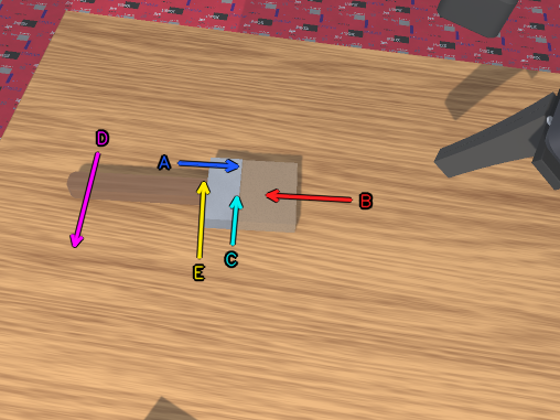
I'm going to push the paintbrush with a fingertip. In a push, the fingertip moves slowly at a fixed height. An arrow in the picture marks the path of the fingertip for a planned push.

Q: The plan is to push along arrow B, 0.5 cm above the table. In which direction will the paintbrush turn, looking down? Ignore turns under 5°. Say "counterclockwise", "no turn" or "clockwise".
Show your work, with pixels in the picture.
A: The push goes from (350, 199) to (268, 195).
In the picture, it goes mostly left.
The center of mass is at (211, 192).
The push's line passes through the center of mass.
Pushing left, through the center of mass, slides it with almost no turn.
Answer: no turn
